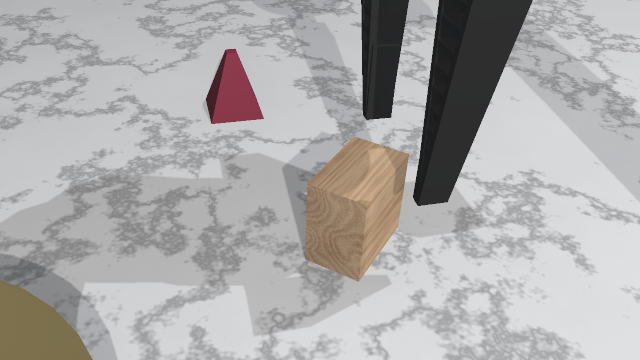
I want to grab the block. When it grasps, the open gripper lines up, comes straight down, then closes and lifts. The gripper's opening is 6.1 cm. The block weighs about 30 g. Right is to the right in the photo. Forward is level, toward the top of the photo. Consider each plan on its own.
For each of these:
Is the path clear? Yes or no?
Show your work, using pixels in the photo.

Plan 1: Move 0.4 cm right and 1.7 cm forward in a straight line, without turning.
Path of the gripper's tip: [400, 153] to [405, 133]
Height above the table: 4.6 cm to 4.6 cm
Nothing is in the way.
Answer: Yes

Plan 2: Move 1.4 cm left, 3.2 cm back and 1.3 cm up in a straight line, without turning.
Path of the gripper's tip: [400, 153] to [377, 171]
Height above the table: 4.6 cm to 5.8 cm
Nothing is in the way.
Answer: Yes

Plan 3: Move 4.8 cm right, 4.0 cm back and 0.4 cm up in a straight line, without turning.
Path of the gripper's tip: [400, 153] to [540, 206]
Height above the table: 4.6 cm to 5.0 cm
Nothing is in the way.
Answer: Yes
